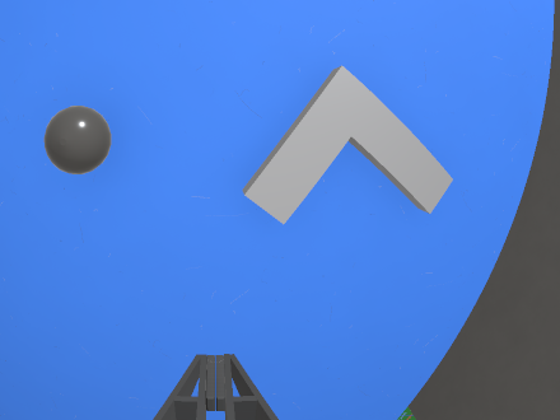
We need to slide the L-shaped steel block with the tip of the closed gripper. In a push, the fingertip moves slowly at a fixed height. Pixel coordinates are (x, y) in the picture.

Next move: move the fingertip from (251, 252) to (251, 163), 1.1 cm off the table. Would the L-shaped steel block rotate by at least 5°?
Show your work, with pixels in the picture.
In the picture, it goes mostly up.
The center of mass is at (355, 150).
The push's line passes left of the center of mass.
Pushing up, left of the center of mass, turns it clockwise.
Answer: Yes.
